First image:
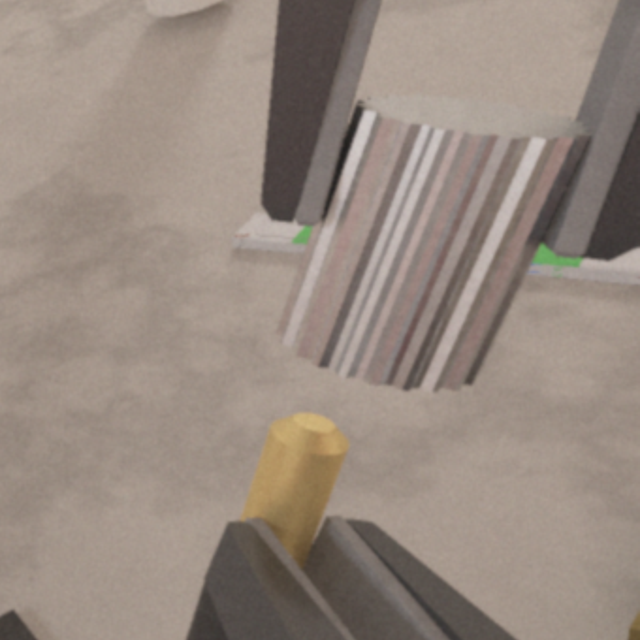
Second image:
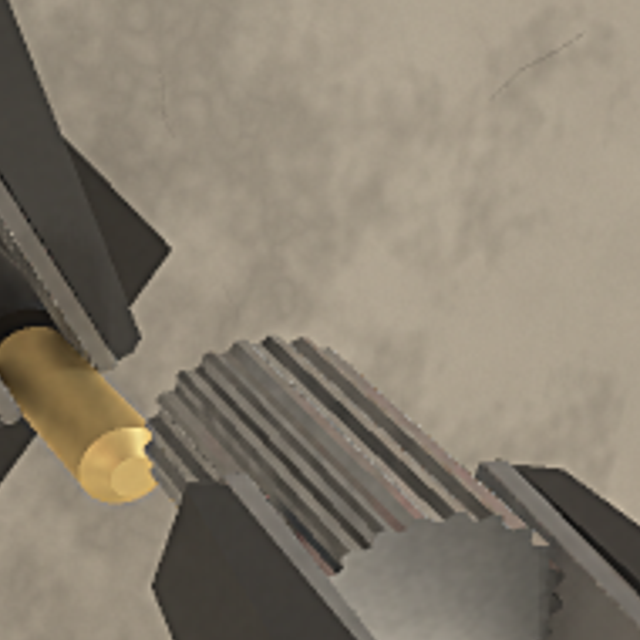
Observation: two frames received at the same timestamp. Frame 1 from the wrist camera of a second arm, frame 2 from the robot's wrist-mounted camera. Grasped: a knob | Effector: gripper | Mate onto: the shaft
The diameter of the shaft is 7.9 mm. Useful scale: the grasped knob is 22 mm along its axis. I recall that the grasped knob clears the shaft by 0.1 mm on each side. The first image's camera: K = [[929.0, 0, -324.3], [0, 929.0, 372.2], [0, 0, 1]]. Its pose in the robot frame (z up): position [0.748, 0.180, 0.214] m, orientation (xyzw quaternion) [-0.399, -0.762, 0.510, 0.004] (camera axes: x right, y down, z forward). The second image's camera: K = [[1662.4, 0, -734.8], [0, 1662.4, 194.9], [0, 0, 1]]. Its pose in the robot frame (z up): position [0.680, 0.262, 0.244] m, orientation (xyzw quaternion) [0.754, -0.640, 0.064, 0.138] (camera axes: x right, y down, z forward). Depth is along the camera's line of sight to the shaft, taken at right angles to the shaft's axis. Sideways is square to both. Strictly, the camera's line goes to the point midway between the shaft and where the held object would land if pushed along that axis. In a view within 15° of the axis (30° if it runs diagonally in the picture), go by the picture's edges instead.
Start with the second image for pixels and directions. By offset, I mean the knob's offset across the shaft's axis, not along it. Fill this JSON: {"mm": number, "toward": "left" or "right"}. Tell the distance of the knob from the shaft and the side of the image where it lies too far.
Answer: {"mm": 9, "toward": "right"}
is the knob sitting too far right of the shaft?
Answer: yes
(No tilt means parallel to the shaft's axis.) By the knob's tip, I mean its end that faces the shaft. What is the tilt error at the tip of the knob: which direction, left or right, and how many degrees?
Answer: Right, 3°
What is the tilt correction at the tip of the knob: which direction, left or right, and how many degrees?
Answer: Left, 3°
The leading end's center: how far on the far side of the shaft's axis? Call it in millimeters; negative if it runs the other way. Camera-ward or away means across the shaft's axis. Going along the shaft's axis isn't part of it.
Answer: -12
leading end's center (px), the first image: [372, 351]
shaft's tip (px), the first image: [314, 422]
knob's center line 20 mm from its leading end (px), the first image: [458, 141]
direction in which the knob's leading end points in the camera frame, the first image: [-0.01, 0.88, 0.48]
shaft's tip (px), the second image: [134, 476]
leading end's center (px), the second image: [252, 426]
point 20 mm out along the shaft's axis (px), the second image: [258, 616]
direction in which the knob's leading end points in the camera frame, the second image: [0.03, -0.42, 0.91]
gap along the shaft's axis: 17 mm
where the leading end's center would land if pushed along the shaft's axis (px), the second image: [145, 327]
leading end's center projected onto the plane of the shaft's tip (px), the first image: [319, 492]
